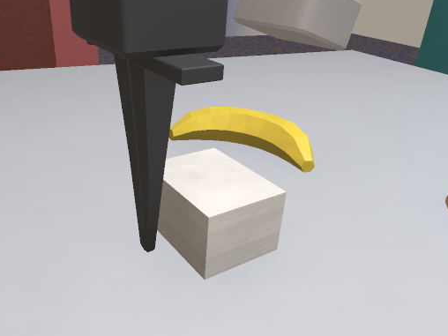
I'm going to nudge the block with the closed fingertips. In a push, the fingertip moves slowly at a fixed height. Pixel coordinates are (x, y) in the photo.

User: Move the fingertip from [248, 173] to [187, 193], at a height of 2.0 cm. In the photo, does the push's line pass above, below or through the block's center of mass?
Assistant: Above it

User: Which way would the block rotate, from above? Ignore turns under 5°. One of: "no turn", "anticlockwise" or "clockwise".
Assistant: anticlockwise
